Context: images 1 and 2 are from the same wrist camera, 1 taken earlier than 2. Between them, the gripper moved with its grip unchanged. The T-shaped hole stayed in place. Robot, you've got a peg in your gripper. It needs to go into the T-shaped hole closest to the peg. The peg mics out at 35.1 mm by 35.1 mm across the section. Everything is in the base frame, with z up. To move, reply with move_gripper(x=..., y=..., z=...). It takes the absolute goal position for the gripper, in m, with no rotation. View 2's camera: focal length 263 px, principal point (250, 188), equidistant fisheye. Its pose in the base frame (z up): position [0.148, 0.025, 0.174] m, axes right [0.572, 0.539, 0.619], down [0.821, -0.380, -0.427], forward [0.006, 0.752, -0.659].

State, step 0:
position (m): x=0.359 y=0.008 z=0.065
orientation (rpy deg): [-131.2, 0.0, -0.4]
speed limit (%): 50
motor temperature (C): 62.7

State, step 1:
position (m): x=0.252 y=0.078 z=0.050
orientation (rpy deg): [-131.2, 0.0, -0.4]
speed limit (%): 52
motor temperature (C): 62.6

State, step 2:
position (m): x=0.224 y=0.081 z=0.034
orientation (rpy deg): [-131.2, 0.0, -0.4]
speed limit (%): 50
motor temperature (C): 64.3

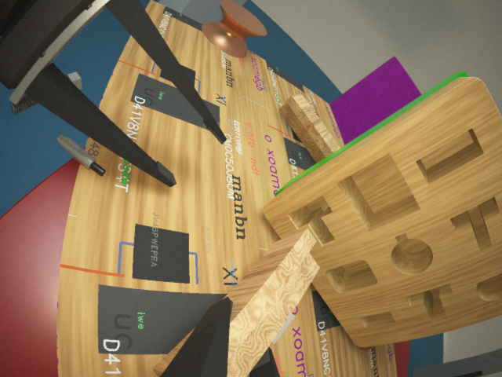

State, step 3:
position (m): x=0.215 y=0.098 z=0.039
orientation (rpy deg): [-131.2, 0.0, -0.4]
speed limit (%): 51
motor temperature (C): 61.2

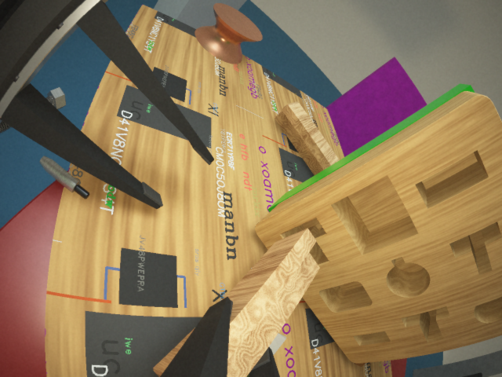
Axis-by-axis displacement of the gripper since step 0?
x=-0.144 y=0.090 z=-0.026
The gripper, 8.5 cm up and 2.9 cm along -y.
move_gripper(x=0.215, y=0.069, z=0.124)
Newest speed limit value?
51%
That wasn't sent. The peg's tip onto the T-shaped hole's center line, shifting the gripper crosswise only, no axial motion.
move_gripper(x=0.215, y=0.098, z=0.043)
